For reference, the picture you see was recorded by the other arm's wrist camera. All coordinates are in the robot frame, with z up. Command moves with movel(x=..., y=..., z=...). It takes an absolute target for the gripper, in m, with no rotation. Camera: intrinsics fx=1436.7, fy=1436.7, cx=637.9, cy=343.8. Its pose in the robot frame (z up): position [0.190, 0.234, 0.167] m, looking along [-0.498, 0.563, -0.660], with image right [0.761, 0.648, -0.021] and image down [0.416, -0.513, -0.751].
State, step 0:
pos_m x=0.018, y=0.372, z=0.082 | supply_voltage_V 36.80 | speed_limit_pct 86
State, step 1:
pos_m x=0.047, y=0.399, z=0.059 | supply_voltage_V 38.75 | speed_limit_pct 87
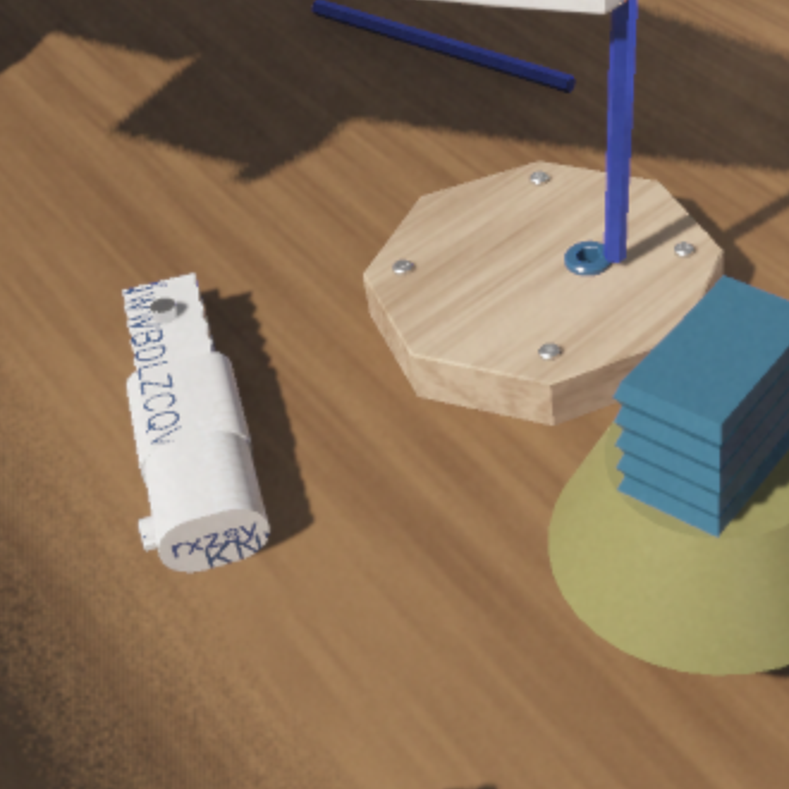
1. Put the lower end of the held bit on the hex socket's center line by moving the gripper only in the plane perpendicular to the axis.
movel(x=0.042, y=0.397, z=0.059)
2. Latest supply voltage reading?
38.75 V
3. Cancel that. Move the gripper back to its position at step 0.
movel(x=0.018, y=0.372, z=0.082)
